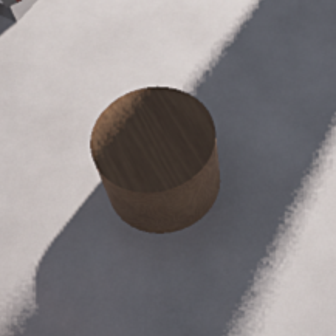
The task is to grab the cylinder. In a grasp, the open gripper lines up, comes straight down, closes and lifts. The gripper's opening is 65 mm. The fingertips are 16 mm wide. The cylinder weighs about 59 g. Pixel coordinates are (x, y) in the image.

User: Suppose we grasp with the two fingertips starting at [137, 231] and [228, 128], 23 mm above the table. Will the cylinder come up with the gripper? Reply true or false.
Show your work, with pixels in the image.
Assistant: Way in: clear.
The fingers overlap it by 18 mm from their tips.
Width at the pads: 51 mm
Once gripped, the pads press on it about 15° from head-on.
Weight: about 59 g
Center of mass: [159, 160], 16 mm horizontally from the middle of where it's gripped
The pads can hold that.
Answer: true
